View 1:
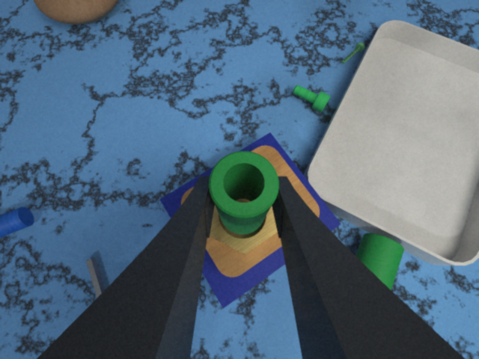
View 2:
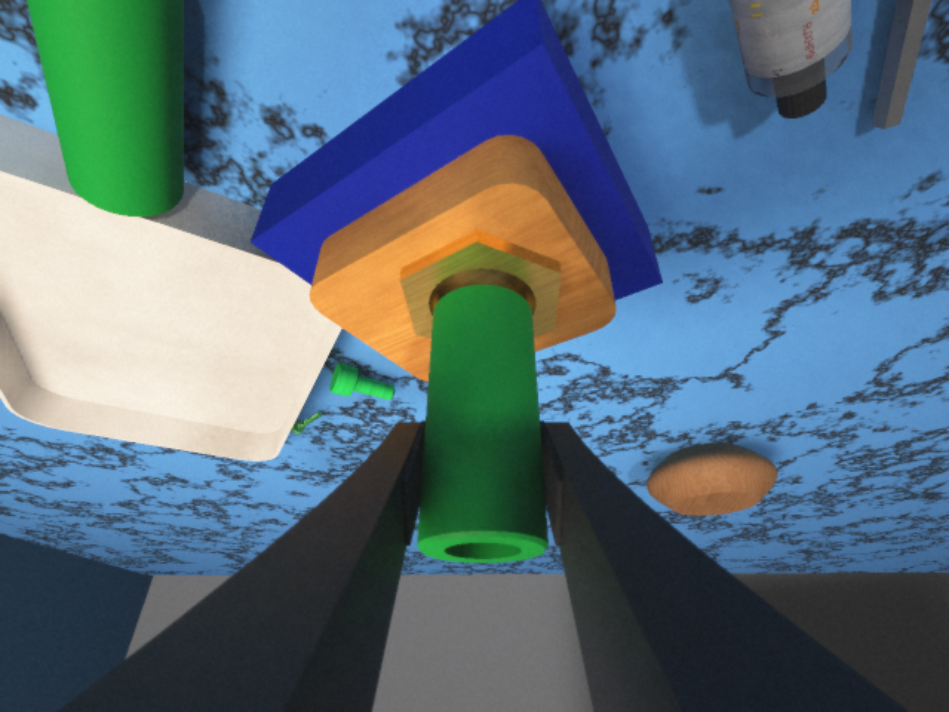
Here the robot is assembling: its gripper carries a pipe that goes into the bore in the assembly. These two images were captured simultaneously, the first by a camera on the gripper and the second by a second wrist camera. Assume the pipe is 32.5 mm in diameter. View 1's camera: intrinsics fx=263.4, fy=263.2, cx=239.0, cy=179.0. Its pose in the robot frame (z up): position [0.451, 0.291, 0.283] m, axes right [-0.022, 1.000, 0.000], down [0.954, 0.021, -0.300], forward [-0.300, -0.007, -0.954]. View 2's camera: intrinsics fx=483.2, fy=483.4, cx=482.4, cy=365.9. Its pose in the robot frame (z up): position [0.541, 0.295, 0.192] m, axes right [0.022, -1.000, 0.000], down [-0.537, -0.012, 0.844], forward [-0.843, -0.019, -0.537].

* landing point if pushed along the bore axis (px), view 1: (242, 212)
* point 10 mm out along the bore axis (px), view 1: (242, 211)

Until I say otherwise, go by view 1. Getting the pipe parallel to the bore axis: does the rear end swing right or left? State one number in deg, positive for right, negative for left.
0
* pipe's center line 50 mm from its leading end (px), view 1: (243, 194)
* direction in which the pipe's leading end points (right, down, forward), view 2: [0.00, -0.84, 0.54]
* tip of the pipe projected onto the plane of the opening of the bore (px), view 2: (482, 309)
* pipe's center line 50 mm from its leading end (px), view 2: (482, 463)
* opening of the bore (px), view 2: (482, 306)
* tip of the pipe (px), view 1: (242, 211)
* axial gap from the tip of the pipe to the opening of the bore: 3.8 mm
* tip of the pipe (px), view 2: (482, 318)

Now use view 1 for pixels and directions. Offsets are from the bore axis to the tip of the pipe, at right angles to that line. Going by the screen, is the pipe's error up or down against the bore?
The error is up on the screen.

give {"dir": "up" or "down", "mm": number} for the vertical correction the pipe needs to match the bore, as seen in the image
{"dir": "down", "mm": 1.3}
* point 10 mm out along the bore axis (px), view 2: (482, 331)
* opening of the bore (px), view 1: (242, 214)
